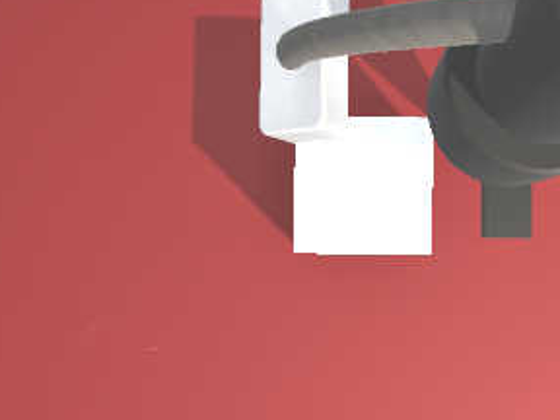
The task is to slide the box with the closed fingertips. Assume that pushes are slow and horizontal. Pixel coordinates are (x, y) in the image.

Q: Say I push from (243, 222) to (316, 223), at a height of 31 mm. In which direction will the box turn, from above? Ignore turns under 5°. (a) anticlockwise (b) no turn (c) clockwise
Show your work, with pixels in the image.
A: In the image, it goes mostly right.
The center of mass is at (361, 189).
The push's line passes below the center of mass.
Pushing right, below the center of mass, turns it counterclockwise.
Answer: a
